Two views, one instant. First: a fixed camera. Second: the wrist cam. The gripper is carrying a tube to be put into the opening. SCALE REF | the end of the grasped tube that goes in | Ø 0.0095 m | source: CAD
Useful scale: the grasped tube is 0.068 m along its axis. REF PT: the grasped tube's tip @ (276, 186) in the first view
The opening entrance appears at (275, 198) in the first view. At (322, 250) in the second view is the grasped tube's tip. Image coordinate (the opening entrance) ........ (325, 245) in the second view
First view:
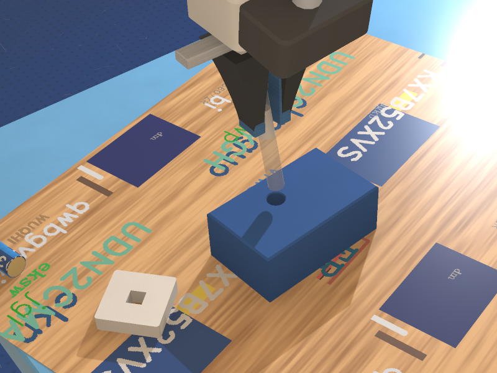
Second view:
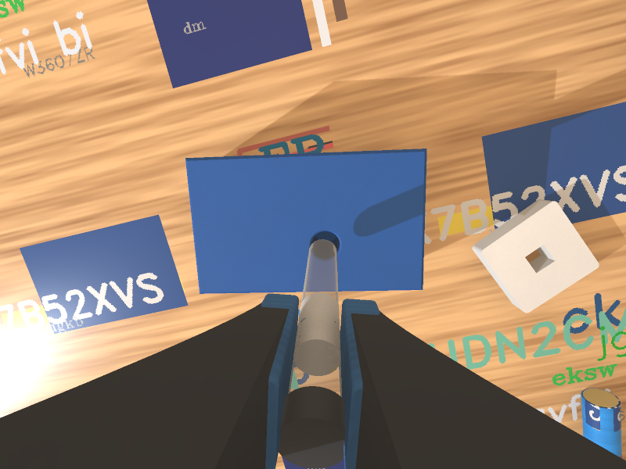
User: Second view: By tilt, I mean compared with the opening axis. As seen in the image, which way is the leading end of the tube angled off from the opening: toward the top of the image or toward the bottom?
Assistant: top
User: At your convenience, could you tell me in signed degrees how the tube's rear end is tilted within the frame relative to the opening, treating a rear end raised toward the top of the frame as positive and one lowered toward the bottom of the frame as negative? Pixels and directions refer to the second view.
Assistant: -12°
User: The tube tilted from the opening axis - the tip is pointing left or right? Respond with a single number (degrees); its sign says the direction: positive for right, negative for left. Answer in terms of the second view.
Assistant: 0
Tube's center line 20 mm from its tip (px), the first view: (270, 156)
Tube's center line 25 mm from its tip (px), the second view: (320, 289)
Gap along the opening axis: 9 mm
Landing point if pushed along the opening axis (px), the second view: (323, 245)
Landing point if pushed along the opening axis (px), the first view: (277, 198)
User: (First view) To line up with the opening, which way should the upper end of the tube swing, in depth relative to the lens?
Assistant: Toward the lens
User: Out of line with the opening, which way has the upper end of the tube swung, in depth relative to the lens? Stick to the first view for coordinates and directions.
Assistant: Away from the lens
